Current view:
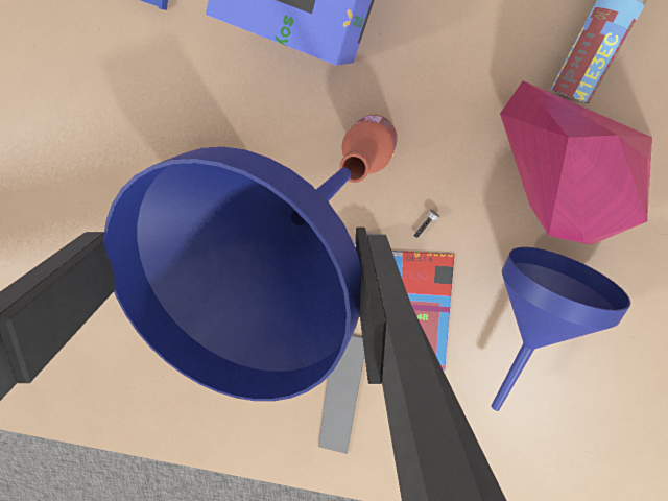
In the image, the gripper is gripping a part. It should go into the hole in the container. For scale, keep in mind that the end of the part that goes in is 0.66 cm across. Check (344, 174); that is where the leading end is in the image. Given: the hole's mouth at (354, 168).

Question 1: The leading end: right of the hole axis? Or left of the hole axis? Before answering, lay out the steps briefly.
Leading end at (344, 174), hole at (354, 168)
Gap along the axis ≈ 9.6 mm
Pushed straight in, it lands at (348, 168)
Its miss has a component of 5.4 px left
Scale that way ≈ 2.4 px/mm
Offset = 5.4 / 2.4 = 2.3 mm
=> Left
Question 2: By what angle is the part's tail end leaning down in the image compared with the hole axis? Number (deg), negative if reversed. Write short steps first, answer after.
Leading end at (344, 174)
50 mm back along its center line: (295, 221)
If it were straight, that would be at (314, 216)
The difference has a component of 6.4 px down in the image
At about 3.21 px/mm, that's 6.4 / 3.21 = 2.0 mm
Its tail end leans asin(2.0 / 50) = 2° that way, so its leading end points up in the image
=> 2
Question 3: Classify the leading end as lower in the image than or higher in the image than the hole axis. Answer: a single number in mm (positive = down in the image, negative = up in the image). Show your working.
Leading end at (344, 174), hole at (354, 168)
Gap along the axis ≈ 9.6 mm
Pushed straight in, it lands at (348, 168)
Its miss has a component of 0.5 px down in the image
Scale that way ≈ 2.4 px/mm
Offset = 0.5 / 2.4 = 0.2 mm
=> 0.2
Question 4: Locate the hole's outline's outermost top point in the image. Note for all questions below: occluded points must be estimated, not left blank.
(354, 156)
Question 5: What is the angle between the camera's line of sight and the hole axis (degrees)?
16°
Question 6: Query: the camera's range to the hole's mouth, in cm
18.6 cm
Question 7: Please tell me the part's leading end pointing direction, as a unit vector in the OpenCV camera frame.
[0.31, -0.42, 0.85]
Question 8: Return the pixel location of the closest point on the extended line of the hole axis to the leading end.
(350, 174)
